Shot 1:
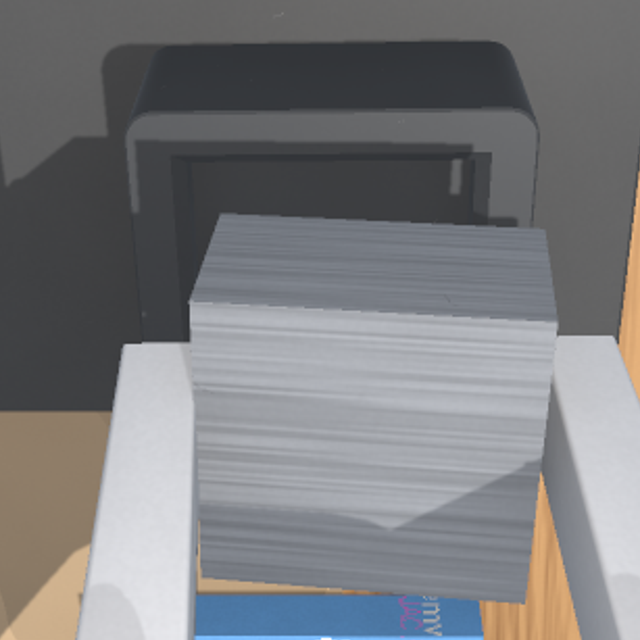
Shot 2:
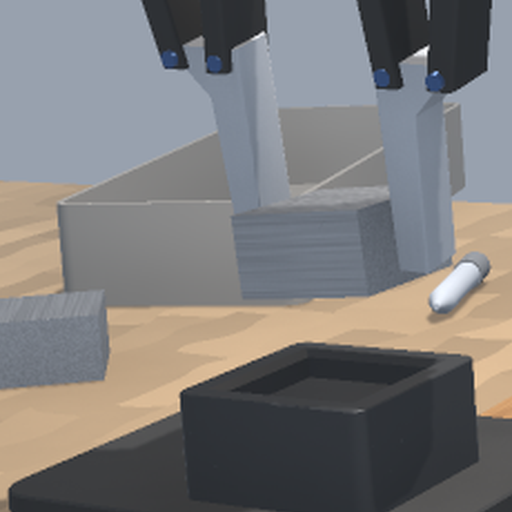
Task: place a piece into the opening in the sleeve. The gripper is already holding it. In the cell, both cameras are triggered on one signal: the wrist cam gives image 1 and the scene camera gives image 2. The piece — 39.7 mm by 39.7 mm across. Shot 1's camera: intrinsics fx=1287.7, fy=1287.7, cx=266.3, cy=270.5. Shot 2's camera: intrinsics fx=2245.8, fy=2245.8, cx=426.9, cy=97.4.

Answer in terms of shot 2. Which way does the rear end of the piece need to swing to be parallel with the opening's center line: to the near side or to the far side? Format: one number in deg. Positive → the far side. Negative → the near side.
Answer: -3
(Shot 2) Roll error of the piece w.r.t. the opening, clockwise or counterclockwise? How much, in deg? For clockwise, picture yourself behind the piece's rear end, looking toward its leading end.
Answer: clockwise, 1 degree
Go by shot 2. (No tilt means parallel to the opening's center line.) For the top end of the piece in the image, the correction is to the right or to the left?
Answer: right
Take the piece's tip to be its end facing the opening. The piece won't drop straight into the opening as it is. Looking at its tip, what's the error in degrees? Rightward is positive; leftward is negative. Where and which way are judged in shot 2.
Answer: +4°
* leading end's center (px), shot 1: (375,357)
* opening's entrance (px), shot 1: (330,293)
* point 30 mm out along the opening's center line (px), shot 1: (330,410)
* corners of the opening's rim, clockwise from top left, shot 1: (185,168), (476,165), (463,407), (200,406)
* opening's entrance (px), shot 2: (327,374)
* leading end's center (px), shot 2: (348,282)
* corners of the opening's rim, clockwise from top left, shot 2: (218,387), (307,350), (435,360), (350,400)
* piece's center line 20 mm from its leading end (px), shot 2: (338,206)
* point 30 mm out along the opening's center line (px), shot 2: (319,261)
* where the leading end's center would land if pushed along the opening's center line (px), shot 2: (355,372)
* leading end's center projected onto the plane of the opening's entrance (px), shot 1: (370,268)
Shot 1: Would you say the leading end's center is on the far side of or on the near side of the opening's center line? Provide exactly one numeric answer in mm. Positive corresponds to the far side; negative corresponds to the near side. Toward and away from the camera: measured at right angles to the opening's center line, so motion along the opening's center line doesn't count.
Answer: -4.0
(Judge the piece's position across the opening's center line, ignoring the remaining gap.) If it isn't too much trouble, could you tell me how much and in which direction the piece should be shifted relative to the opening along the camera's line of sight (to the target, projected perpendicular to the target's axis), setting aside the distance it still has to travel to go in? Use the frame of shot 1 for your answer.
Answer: 4.0 mm away from the camera
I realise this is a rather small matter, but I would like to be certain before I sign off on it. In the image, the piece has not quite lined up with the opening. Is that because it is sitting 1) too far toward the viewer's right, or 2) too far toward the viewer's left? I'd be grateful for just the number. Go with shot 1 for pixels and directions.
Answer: 1
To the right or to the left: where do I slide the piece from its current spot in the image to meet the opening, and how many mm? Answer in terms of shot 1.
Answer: To the left, 5.9 mm
